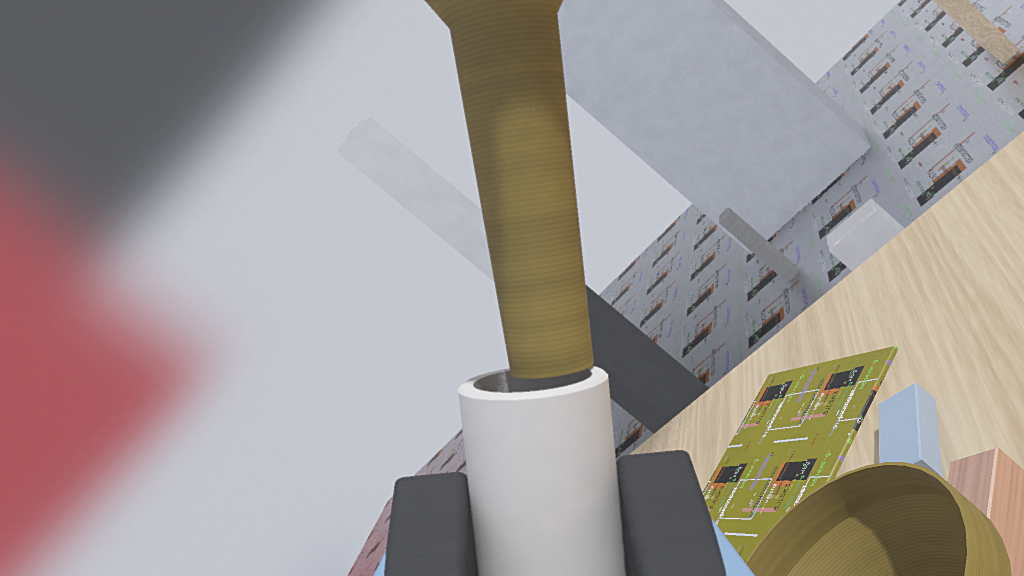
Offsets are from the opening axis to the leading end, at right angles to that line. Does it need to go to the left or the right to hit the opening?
left
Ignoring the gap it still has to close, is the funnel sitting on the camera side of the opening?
No
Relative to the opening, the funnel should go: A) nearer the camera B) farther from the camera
A
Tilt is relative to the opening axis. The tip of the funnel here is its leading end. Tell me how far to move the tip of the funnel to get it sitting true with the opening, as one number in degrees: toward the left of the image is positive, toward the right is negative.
2°
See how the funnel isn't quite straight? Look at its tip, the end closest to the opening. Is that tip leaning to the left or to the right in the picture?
Right
